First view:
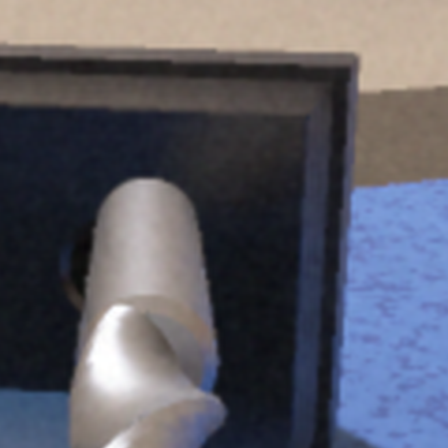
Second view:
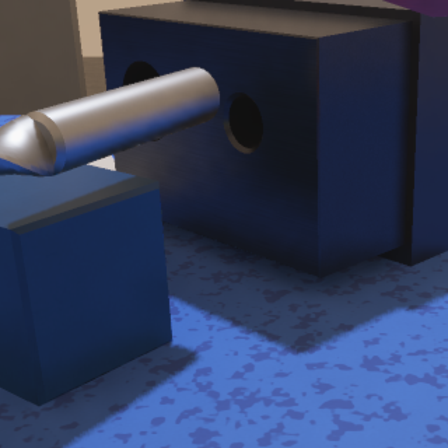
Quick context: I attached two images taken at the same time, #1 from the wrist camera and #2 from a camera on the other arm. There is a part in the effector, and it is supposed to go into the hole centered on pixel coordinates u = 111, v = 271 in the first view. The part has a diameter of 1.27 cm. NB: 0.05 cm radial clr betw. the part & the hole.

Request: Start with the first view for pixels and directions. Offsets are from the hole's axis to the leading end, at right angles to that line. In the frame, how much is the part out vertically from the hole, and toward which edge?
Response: 12 mm, toward the top edge
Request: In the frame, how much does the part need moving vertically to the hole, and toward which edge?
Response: 12 mm, toward the bottom edge
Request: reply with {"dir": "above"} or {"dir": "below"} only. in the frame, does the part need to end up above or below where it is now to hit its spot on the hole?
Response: {"dir": "below"}
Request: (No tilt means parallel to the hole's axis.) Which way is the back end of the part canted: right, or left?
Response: It's canted right.
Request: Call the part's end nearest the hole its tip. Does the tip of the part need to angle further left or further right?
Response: Further right
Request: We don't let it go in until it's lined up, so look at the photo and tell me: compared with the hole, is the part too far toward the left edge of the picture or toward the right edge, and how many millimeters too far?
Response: Toward the right edge, 10 mm
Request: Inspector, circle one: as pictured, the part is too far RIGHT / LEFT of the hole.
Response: Right
